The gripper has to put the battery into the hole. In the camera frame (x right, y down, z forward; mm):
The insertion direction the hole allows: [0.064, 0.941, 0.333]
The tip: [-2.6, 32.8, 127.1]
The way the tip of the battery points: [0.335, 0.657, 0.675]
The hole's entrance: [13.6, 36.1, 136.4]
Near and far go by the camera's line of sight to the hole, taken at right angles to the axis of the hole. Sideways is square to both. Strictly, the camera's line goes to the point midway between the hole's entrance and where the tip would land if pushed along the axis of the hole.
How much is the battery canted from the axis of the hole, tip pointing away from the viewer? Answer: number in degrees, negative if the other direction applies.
26
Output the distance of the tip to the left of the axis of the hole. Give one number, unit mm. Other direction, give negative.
15.7
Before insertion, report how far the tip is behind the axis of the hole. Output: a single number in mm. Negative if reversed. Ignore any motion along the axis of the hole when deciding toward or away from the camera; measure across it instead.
-7.8
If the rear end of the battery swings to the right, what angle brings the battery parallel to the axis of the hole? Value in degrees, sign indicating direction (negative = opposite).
16
